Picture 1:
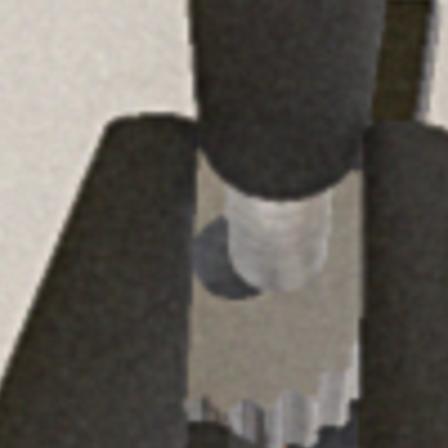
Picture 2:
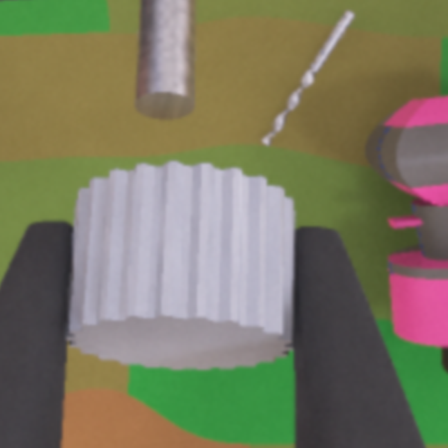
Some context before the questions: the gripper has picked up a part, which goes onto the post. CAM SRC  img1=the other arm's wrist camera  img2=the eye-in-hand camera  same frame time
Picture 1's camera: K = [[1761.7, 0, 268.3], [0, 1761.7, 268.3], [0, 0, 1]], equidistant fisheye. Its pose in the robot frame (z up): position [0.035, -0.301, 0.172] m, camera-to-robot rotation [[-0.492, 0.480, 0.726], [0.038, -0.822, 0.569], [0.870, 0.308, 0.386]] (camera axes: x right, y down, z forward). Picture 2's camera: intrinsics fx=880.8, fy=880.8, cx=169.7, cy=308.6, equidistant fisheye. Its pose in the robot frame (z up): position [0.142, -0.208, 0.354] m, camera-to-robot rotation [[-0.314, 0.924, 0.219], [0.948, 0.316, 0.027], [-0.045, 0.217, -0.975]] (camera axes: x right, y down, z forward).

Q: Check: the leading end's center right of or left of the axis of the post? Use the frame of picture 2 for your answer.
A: Right

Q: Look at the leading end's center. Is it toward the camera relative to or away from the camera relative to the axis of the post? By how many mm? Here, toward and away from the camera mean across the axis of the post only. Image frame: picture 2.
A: Away, 4 mm

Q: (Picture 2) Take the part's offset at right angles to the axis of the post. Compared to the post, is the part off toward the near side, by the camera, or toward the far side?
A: Toward the far side, 4 mm.
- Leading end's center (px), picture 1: (236, 256)
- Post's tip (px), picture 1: (277, 245)
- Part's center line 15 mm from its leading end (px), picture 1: (240, 307)
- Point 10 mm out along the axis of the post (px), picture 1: (276, 282)
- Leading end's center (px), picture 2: (185, 208)
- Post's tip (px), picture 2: (164, 106)
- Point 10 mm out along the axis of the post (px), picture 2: (162, 171)
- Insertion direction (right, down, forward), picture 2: [0.03, -0.97, 0.26]
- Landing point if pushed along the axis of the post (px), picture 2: (187, 120)
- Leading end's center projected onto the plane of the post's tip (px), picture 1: (235, 203)
